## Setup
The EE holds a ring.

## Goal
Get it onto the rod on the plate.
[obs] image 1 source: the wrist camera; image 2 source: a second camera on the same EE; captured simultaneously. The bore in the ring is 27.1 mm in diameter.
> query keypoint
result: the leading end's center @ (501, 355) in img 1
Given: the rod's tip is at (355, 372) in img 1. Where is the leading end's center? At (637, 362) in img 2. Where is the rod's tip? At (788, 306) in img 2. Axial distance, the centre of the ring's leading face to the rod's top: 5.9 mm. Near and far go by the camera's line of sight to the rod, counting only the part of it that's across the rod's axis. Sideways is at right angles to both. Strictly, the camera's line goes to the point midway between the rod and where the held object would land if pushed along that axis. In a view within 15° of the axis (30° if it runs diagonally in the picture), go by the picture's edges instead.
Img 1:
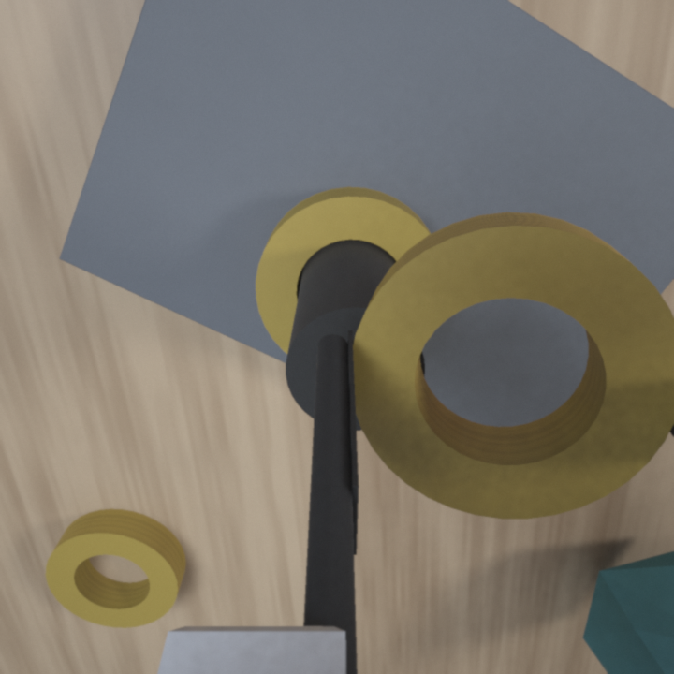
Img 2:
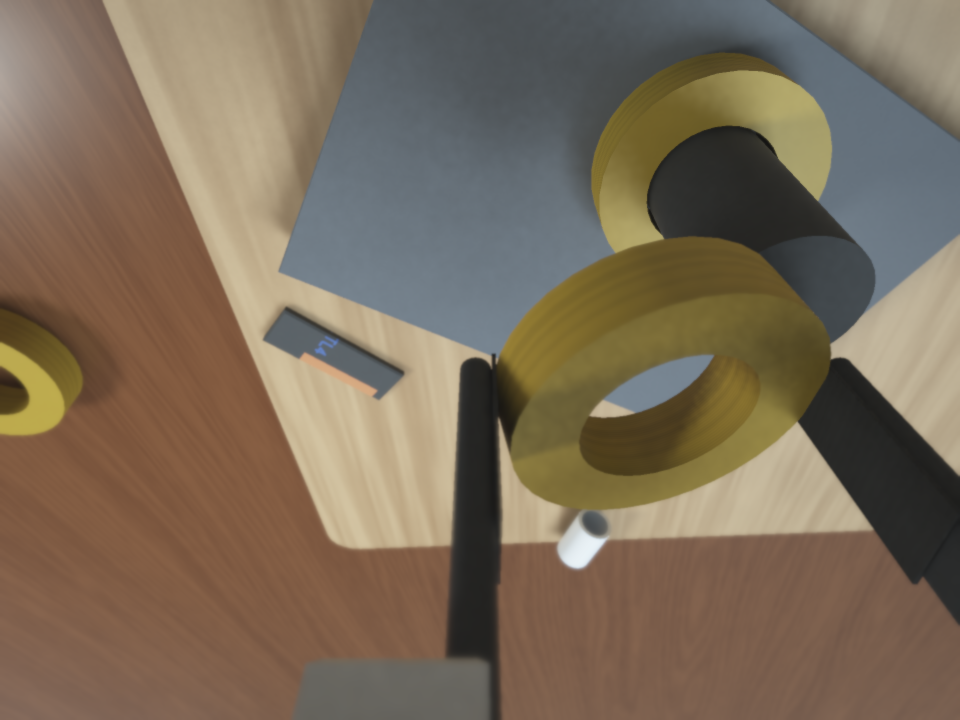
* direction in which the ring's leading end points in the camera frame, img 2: [-0.20, -0.70, 0.68]
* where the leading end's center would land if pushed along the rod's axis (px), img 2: (630, 338)
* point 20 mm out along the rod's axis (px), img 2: (848, 395)
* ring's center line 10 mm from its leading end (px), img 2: (663, 410)
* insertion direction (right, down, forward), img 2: [-0.01, -0.67, 0.75]
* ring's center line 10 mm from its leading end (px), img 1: (505, 380)
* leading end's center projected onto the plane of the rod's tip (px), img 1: (492, 339)

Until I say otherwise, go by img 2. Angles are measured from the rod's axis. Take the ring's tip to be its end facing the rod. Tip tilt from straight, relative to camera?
9° toward the camera.
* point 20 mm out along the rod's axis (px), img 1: (358, 436)

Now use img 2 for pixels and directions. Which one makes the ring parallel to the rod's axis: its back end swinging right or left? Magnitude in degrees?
left, 7°

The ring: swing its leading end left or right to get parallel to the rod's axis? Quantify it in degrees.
right, 7°
